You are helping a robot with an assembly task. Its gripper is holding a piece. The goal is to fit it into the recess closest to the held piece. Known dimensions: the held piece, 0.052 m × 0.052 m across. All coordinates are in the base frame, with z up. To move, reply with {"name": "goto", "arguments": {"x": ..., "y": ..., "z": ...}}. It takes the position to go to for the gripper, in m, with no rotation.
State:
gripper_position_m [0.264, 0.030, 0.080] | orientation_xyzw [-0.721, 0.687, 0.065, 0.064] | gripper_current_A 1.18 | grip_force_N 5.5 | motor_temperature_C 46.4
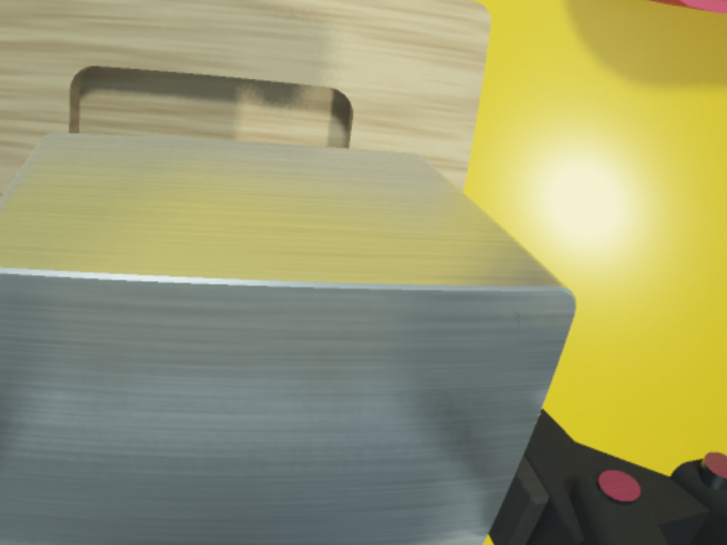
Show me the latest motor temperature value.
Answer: 46.4 C
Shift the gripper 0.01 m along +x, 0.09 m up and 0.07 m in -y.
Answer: {"name": "goto", "arguments": {"x": 0.274, "y": -0.040, "z": 0.170}}
